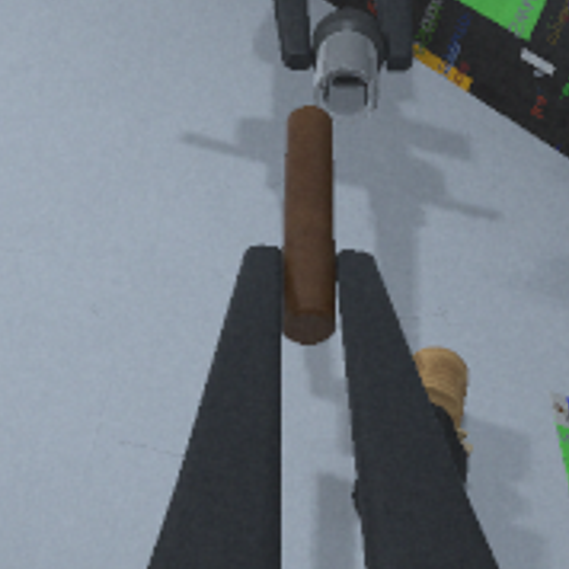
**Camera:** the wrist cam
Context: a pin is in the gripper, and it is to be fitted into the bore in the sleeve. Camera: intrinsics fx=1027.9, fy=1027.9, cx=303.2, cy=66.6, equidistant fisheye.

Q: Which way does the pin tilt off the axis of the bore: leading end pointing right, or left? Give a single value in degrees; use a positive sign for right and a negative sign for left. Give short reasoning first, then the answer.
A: Leading end at (309, 121)
30 mm back along its center line: (308, 243)
If it were straight, that would be at (299, 211)
The difference has a component of 10.8 px right
At about 6.63 px/mm, that's 10.8 / 6.63 = 1.6 mm
Its back end leans asin(1.6 / 30) = 3° that way, so its leading end points left
=> -3

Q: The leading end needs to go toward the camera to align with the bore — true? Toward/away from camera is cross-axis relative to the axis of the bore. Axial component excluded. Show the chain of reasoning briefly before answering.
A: Leading end at (309, 121), bore at (346, 97)
Gap along the axis ≈ 8.7 mm
Pushed straight in, it lands at (311, 100)
Its miss has a component of 5.7 px away from the camera
Scale that way ≈ 4.96 px/mm
Offset = 5.7 / 4.96 = 1.1 mm
=> Yes

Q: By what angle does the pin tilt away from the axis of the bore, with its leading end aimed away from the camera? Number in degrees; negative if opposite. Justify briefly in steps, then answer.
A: If it were straight, the pin would be seen about 27° from end-on
It's seen about 39° from end-on
Its back end leans 39 - 27 = 12° away from the camera, so its leading end points toward the camera
=> -12
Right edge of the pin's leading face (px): (328, 122)
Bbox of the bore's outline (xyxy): [323, 75, 369, 117]
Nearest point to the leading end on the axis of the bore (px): (345, 118)
